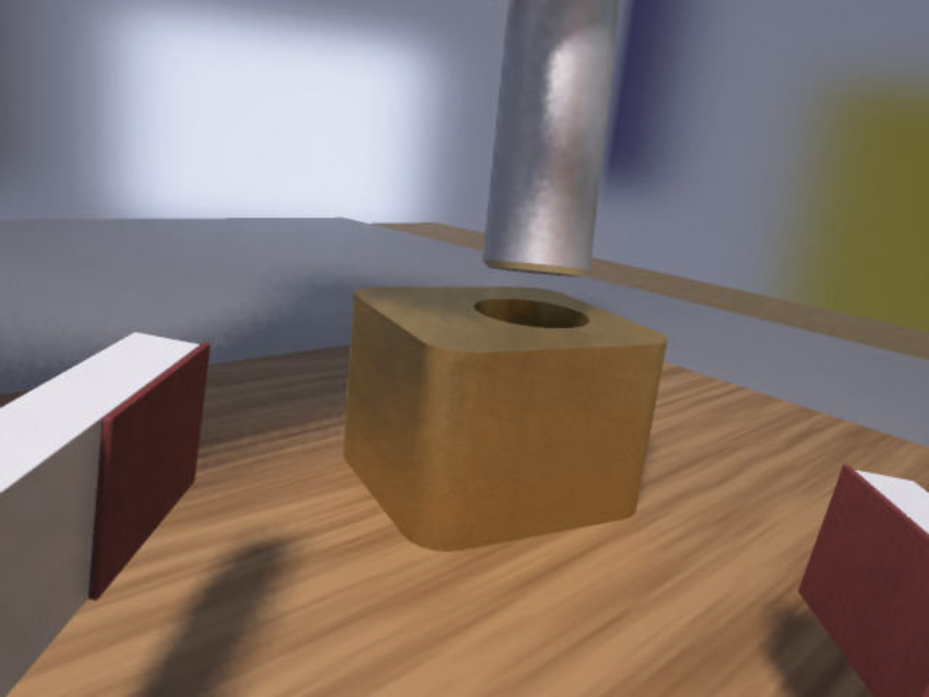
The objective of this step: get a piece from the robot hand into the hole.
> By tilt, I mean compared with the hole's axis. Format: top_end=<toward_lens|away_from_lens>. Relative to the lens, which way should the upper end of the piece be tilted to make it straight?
top_end=toward_lens
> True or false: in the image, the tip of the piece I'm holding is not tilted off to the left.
True
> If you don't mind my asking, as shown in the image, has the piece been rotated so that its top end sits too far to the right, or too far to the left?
Its top end sits 2° too far to the left.
